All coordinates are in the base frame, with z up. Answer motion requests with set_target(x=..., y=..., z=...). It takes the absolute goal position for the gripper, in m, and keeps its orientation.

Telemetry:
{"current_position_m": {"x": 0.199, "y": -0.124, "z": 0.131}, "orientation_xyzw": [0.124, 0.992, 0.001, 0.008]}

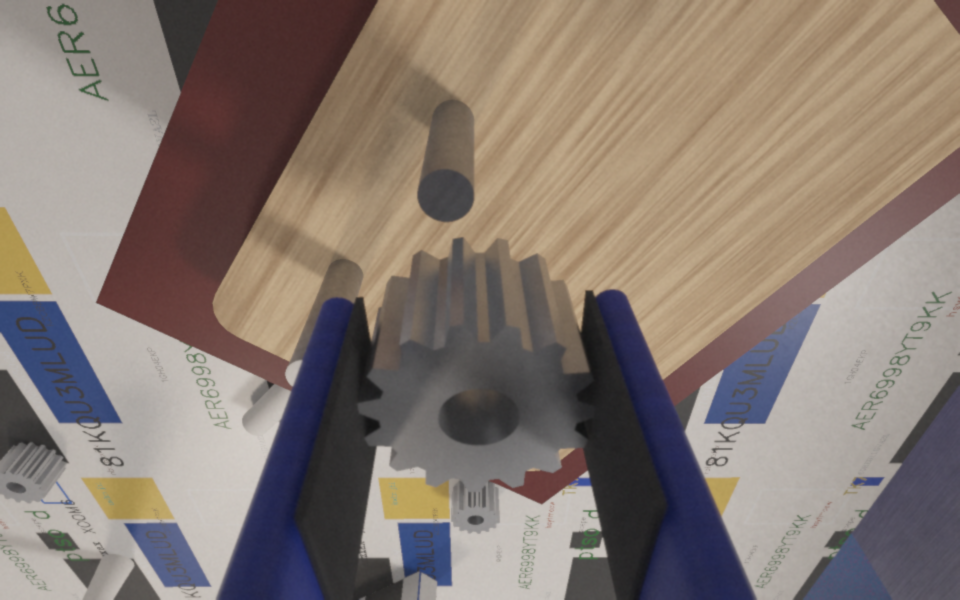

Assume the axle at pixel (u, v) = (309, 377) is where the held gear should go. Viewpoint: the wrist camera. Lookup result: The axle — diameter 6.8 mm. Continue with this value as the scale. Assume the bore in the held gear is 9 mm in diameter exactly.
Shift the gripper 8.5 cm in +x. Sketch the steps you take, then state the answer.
Now at {"x": 0.199, "y": -0.124, "z": 0.131}
Move by {"x": 0.085, "y": 0.000, "z": 0.000}
x: 0.199 + 0.085 = 0.284
y: -0.124 + 0.000 = -0.124
z: 0.131 + 0.000 = 0.131
=> set_target(x=0.284, y=-0.124, z=0.131)

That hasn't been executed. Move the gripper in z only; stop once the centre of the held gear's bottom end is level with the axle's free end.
set_target(x=0.199, y=-0.124, z=0.130)
